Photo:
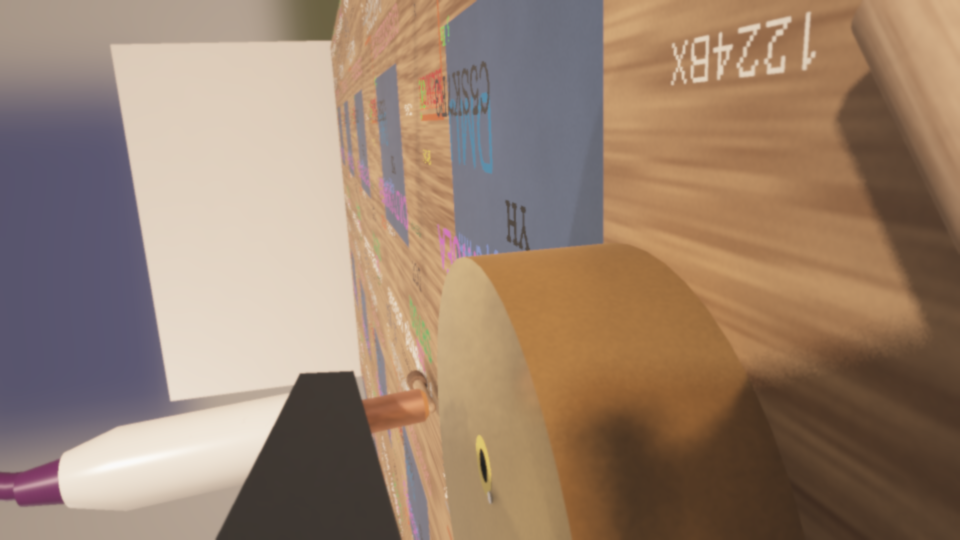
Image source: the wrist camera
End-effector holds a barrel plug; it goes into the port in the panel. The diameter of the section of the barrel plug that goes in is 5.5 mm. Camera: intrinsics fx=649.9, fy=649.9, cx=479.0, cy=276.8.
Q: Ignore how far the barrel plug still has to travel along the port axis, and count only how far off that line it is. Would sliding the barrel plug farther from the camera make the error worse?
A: No

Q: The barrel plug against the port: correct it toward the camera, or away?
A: away

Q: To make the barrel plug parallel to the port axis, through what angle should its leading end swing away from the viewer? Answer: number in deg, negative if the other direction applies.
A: -2

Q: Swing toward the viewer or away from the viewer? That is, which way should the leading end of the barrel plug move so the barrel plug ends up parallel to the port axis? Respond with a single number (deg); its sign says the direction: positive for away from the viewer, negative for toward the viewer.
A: -2

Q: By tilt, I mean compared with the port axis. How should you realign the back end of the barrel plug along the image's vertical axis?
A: Tilt it up

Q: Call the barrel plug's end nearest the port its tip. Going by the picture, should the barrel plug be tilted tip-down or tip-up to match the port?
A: tip-down

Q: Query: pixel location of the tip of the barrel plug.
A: [426, 403]

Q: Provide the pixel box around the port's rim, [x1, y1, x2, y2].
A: [479, 448, 488, 483]

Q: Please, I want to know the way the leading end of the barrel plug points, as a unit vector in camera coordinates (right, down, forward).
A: [0.95, -0.15, 0.27]

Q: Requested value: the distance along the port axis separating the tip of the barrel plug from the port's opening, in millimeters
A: 8.7 mm

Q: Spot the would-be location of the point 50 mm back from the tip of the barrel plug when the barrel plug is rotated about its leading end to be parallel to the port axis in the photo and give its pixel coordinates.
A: [89, 452]

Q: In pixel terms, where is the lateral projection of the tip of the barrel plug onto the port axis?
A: [432, 474]

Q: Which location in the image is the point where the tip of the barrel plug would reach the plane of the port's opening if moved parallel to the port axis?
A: [478, 396]
